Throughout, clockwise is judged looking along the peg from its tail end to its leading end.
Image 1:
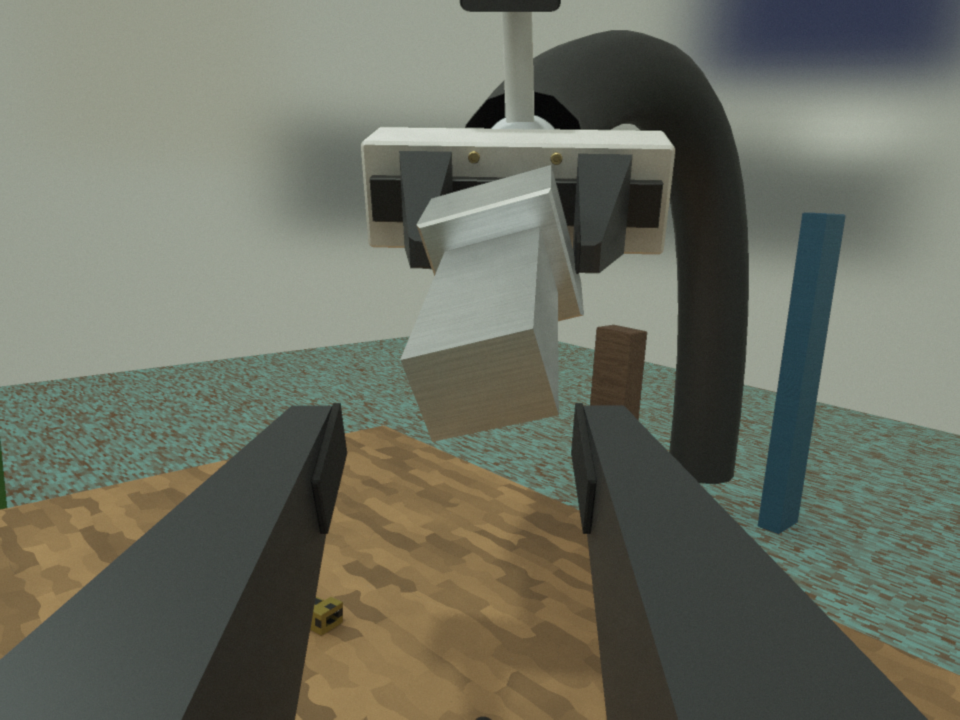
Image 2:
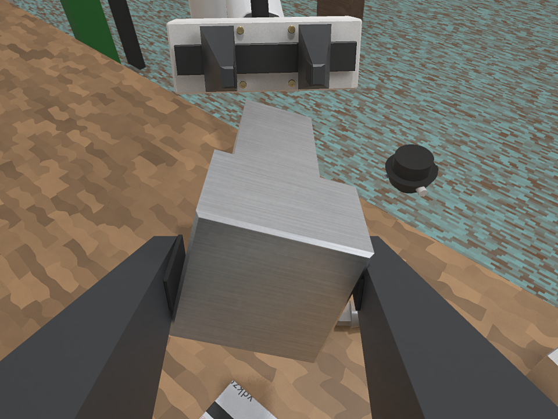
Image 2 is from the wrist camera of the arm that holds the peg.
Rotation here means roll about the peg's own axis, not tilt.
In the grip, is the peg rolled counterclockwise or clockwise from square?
clockwise

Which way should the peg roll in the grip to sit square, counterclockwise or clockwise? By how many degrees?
counterclockwise, 17°
